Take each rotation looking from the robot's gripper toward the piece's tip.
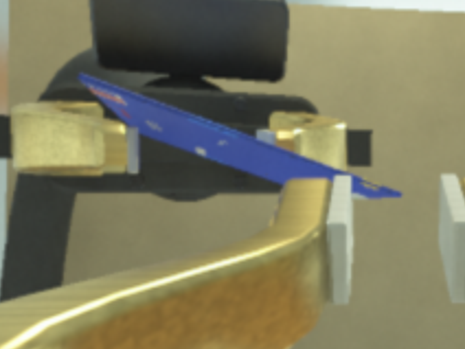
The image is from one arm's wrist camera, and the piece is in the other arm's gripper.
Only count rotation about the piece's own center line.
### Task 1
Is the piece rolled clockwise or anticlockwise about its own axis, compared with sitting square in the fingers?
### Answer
anticlockwise
